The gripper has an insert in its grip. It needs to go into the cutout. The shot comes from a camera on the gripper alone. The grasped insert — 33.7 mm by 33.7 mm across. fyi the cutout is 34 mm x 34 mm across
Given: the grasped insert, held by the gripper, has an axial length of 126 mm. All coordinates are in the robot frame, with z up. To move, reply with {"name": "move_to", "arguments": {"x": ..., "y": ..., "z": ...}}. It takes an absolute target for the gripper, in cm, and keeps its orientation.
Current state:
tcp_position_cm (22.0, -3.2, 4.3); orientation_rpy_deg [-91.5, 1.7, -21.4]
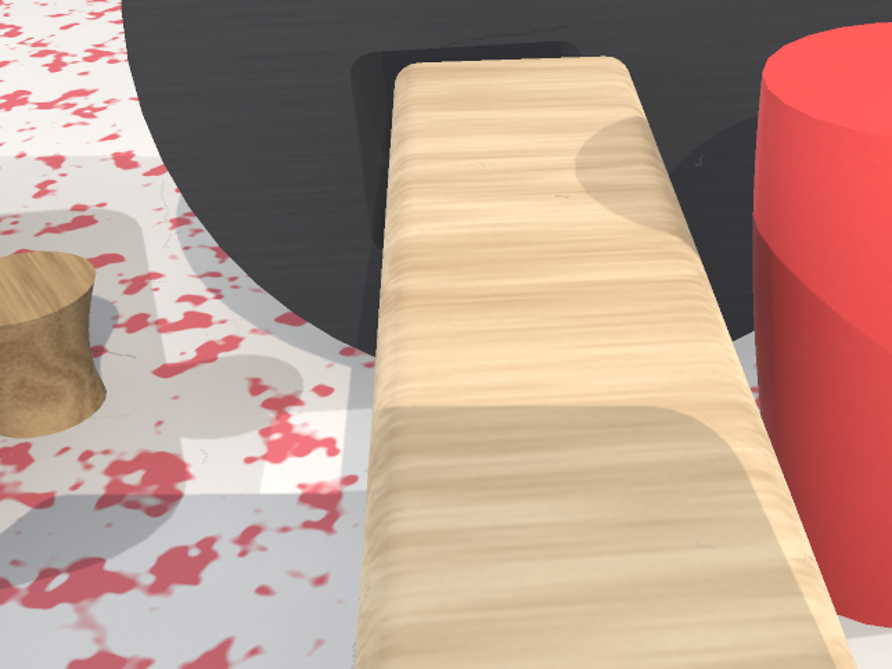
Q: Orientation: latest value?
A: [-91.5, 1.7, -21.4]

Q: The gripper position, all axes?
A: (22.0, -3.2, 4.3)

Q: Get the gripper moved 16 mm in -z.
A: {"name": "move_to", "arguments": {"x": 22.0, "y": -3.2, "z": 2.7}}
